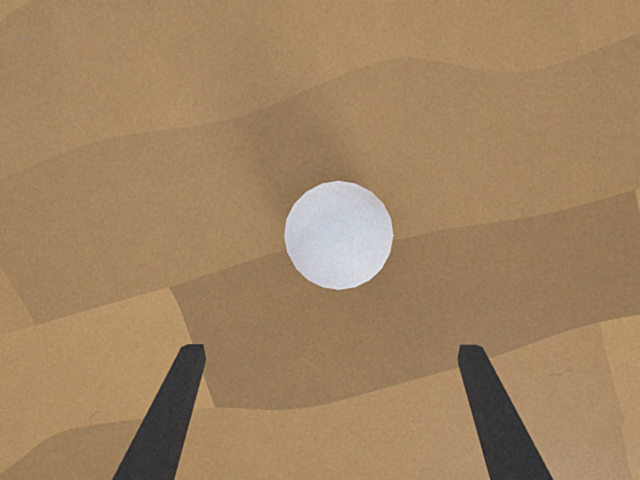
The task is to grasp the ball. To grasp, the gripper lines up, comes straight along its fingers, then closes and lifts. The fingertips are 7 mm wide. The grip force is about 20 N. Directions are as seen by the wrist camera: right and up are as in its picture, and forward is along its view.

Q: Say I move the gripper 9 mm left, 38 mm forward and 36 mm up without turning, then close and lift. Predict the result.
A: It's held firmly, and lifts cleanly.

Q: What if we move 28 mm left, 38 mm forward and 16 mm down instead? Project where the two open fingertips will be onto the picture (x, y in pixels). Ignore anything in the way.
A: [149, 372] and [348, 372]

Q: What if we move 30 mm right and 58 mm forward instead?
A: [314, 318] and [493, 318]

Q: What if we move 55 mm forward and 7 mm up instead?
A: [237, 301] and [419, 301]

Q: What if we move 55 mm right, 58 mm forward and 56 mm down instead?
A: [379, 461] and [558, 462]

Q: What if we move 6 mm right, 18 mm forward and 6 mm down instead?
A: [236, 357] and [461, 357]
